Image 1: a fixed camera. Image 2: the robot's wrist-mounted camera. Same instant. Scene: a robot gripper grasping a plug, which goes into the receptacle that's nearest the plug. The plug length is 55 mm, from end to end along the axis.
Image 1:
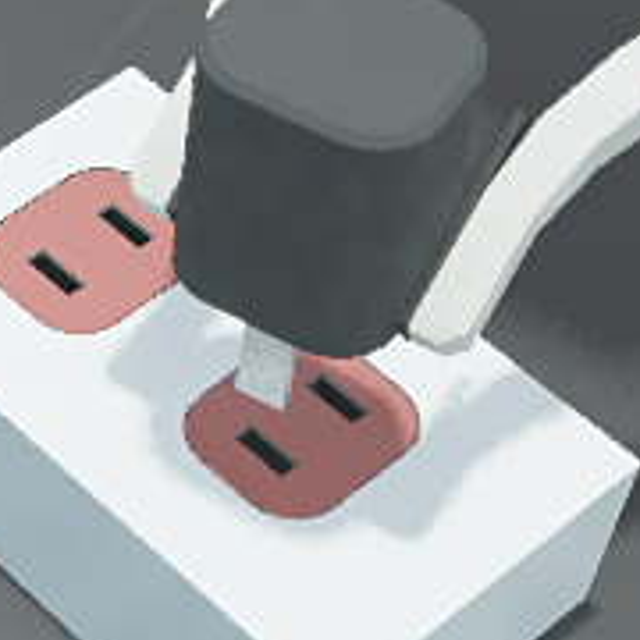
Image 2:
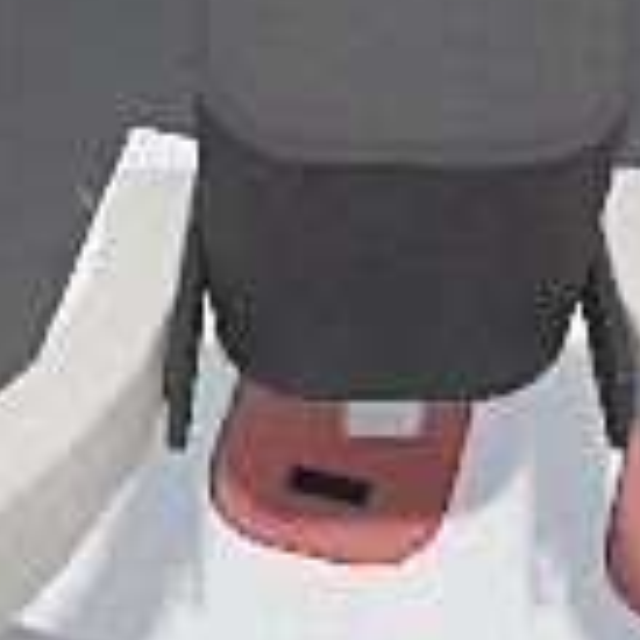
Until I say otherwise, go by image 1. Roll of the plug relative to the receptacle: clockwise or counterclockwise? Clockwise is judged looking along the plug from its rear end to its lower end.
counterclockwise
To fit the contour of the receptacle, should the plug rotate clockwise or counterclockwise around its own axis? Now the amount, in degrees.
clockwise, 14 deg
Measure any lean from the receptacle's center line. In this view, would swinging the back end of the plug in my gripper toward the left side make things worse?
Yes
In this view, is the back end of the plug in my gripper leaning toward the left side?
Yes
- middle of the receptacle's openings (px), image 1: (301, 424)
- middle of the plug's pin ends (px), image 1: (287, 363)
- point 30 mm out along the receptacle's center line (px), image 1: (343, 268)
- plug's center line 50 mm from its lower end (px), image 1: (337, 73)
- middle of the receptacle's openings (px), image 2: (345, 424)
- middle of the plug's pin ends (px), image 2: (381, 366)
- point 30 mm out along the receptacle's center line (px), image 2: (338, 282)
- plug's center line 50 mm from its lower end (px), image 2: (411, 37)
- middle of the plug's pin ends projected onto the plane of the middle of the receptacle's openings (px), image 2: (381, 413)
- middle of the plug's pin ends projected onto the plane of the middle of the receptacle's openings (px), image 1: (273, 417)
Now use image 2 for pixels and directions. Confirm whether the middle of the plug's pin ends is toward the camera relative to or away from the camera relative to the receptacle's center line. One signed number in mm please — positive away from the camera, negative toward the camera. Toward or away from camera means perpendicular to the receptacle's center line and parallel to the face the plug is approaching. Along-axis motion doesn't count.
1
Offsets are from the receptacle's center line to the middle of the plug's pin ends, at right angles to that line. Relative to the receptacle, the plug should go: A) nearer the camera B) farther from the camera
A
